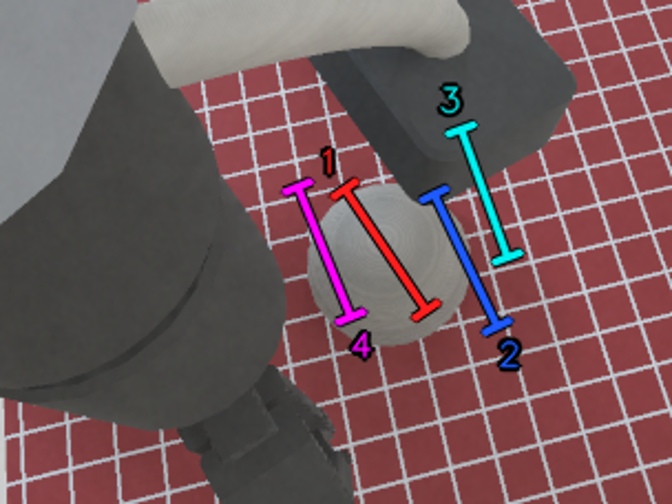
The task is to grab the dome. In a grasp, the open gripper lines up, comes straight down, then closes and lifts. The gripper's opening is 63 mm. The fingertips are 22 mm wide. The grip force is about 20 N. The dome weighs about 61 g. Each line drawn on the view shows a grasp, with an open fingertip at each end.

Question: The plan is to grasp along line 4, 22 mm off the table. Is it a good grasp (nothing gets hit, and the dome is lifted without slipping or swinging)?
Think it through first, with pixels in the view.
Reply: Open fingertips: (297, 186) and (350, 316)
Way in: a finger hits the dome at (375, 304).
Answer: No
